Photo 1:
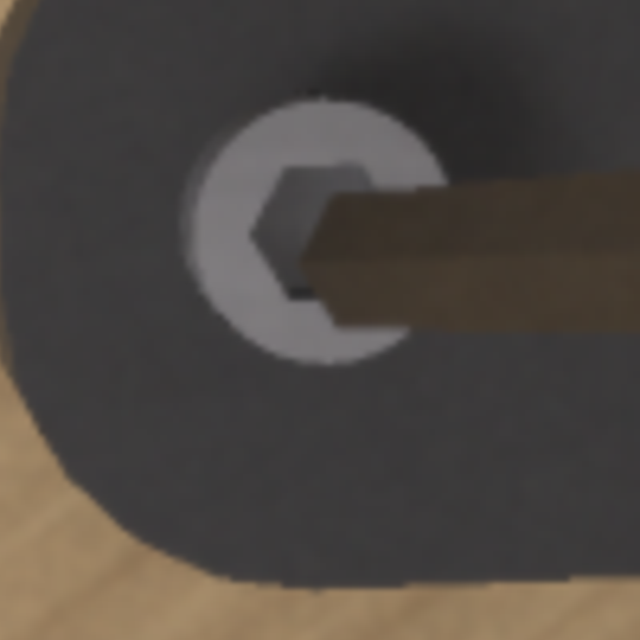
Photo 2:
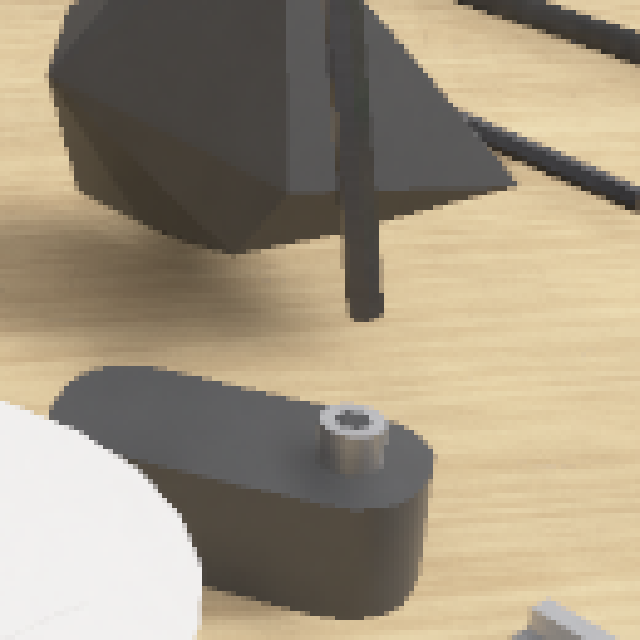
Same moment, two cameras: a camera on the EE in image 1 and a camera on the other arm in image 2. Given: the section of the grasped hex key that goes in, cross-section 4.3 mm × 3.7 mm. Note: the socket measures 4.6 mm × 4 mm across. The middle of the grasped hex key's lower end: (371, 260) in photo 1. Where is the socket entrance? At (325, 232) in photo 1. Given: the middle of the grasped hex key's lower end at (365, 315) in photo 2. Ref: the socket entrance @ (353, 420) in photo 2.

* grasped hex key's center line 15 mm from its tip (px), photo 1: (515, 255)
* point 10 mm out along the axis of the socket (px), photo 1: (358, 250)
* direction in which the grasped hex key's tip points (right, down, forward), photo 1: [-0.28, 0.00, 0.96]
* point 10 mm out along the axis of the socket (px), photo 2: (361, 345)
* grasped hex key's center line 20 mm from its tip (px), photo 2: (353, 156)
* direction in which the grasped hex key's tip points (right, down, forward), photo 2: [0.16, 0.90, 0.41]
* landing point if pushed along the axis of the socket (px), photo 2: (354, 420)
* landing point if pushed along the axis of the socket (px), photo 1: (324, 234)
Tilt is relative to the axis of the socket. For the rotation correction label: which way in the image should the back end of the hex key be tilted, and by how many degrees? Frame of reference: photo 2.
Right, 9°
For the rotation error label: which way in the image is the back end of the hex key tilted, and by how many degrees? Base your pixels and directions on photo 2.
Left, 9°
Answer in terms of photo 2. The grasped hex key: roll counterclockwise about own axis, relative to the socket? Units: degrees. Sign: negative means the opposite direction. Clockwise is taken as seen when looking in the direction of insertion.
0
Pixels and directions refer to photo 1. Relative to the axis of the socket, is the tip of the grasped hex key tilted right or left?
left
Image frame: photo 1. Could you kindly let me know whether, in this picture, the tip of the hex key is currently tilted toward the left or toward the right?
The tip is tilted toward the left.
